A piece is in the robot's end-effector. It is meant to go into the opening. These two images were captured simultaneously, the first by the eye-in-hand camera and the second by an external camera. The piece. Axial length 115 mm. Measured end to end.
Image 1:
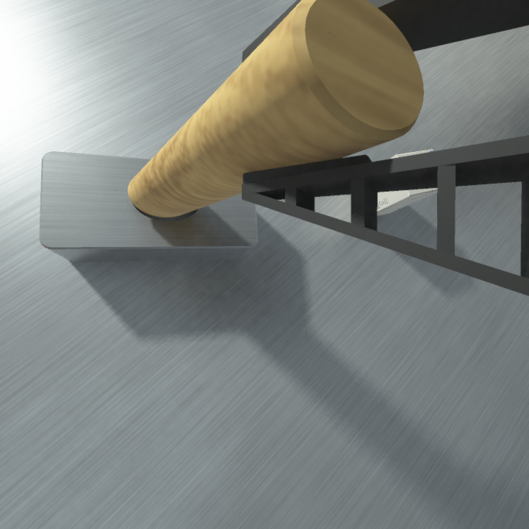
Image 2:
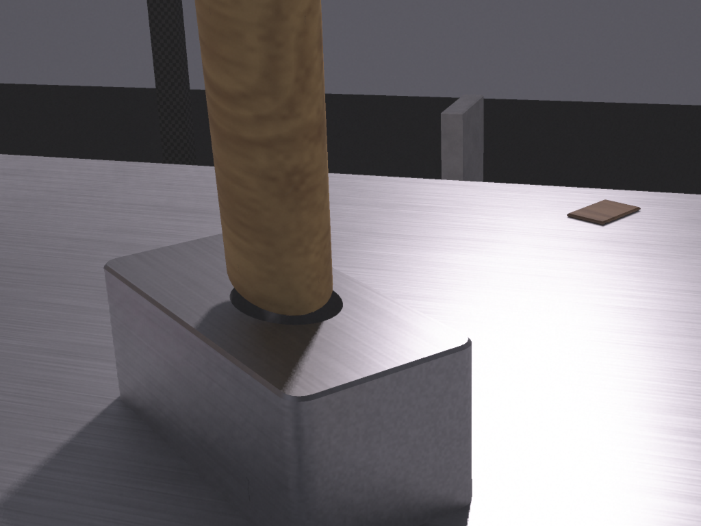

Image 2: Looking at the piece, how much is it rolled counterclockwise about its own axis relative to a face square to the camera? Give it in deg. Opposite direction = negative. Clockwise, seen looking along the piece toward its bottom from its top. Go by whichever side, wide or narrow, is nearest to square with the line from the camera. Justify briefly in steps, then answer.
Across its bottom, its midline runs from [243, 294] to [313, 264]
Square to the camera, that would run from [238, 282] to [320, 275]
So it's rolled about 28° counterclockwise
=> 28
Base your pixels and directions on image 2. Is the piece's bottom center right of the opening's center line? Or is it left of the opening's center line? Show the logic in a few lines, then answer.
Bottom at [279, 278], opening at [285, 299]
Gap along the axis ≈ 4.1 mm
Pushed straight in, it lands at [280, 296]
Its miss has a component of 4.8 px left
Scale that way ≈ 4.5 px/mm
Offset = 4.8 / 4.5 = 1.1 mm
=> left
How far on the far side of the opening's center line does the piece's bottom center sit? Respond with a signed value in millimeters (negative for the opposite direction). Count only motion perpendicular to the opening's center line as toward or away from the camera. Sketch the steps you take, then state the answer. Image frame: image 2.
Image 2: bottom at [279, 278], opening at [285, 299]
Image 1: bottom at [162, 195], opening at [167, 198]
Let g be the gap along the axis, d the offset away from image 2's camera, and s the offset to the right in image 2
s ≈ -1.1 mm
In image 2 it looks 4.6 mm out along the axis: 0.93 g + 0.37 d = 4.6
In image 1 it looks -2.3 mm across the axis (right is positive): -0.9 d + 0.44 s = -2.3
Solving: g = 4.1 mm, d = 2.0 mm
=> 2.0
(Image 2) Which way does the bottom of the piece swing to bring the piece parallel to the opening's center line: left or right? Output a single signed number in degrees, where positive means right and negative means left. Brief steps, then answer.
Bottom at [279, 278]
50 mm back along its center line: [263, 78]
If it were straight, that would be at [264, 52]
The difference has a component of 2.5 px left
At about 5.02 px/mm, that's 2.5 / 5.02 = 0.5 mm
Its top leans asin(0.5 / 50) = 1° that way, so its bottom points right
=> -1
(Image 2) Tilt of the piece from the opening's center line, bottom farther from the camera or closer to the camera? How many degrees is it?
farther, 18 deg
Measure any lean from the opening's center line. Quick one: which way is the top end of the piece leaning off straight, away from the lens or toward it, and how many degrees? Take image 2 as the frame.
Toward the lens, 18°
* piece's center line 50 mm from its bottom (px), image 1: [205, 169]
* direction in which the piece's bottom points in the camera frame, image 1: [-0.55, -0.01, 0.83]
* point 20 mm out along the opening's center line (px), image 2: [279, 213]
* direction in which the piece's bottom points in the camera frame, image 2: [0.03, 0.78, 0.62]
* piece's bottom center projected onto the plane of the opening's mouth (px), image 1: [162, 198]
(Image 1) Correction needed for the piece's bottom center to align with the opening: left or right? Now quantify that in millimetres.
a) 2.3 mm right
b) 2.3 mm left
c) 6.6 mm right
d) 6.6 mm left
a
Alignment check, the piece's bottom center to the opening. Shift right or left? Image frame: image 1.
right
